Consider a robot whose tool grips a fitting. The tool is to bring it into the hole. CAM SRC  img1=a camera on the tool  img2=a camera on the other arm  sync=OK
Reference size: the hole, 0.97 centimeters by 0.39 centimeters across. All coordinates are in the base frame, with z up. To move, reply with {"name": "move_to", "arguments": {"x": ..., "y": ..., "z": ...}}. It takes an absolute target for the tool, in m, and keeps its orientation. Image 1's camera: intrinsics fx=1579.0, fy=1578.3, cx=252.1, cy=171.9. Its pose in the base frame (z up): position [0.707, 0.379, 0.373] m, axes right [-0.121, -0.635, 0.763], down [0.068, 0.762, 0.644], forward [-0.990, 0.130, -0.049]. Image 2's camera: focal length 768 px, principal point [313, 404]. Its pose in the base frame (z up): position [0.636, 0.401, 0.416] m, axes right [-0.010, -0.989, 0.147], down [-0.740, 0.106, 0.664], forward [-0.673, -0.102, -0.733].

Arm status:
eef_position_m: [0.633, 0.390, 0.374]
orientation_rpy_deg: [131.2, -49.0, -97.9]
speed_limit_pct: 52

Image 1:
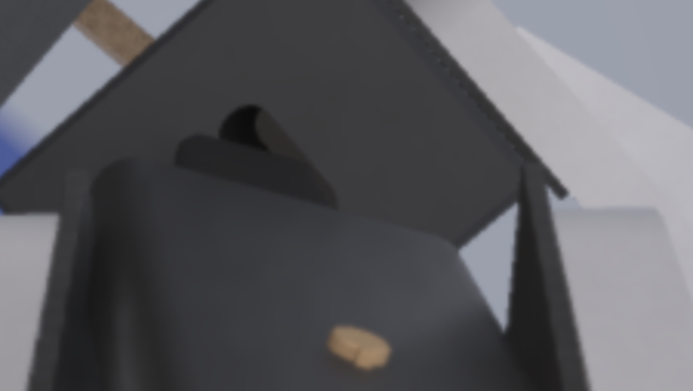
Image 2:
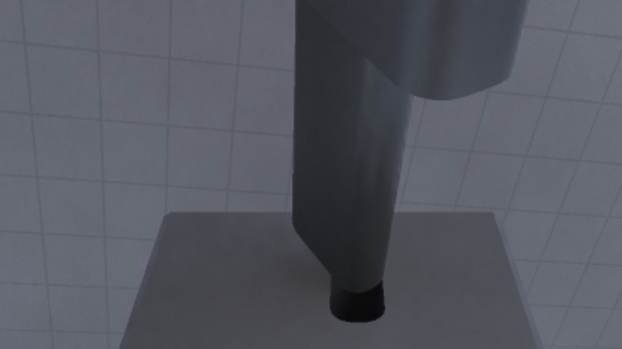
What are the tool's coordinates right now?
[0.633, 0.390, 0.374]

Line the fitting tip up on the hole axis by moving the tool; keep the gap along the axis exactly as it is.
{"name": "move_to", "arguments": {"x": 0.633, "y": 0.389, "z": 0.376}}

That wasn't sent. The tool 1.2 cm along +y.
{"name": "move_to", "arguments": {"x": 0.633, "y": 0.402, "z": 0.374}}
